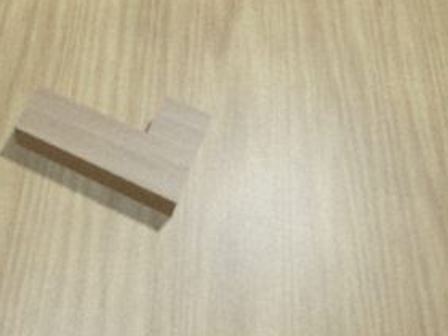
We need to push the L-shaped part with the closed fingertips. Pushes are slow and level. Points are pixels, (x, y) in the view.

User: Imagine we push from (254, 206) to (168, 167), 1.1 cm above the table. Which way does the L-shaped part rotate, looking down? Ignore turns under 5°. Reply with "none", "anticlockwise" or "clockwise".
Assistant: none
